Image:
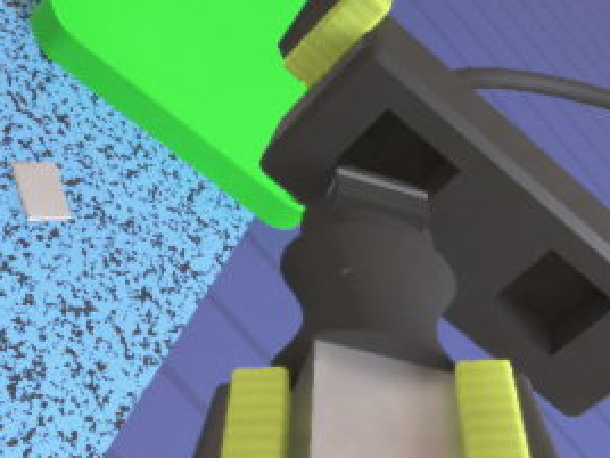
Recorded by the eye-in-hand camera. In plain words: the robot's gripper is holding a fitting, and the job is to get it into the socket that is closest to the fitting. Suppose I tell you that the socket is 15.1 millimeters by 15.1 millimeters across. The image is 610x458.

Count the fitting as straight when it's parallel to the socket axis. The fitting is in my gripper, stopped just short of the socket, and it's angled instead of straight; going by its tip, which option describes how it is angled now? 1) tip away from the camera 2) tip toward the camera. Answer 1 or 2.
2
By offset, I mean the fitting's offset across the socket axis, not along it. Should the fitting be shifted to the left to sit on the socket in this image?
No
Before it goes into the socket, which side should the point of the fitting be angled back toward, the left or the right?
It should be angled back toward the right.
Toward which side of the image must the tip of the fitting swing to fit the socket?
Right
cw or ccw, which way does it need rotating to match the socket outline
cw
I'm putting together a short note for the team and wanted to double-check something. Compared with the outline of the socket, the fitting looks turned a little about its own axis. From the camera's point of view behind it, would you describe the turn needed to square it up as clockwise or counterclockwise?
Clockwise
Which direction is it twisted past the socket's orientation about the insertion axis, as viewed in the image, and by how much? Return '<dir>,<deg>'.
counterclockwise,20.8
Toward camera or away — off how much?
5 mm away from the camera.
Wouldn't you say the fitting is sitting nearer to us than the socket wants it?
No
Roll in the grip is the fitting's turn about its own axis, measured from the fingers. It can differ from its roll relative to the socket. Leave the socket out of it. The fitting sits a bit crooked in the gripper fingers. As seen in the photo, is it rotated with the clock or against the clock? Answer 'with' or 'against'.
with
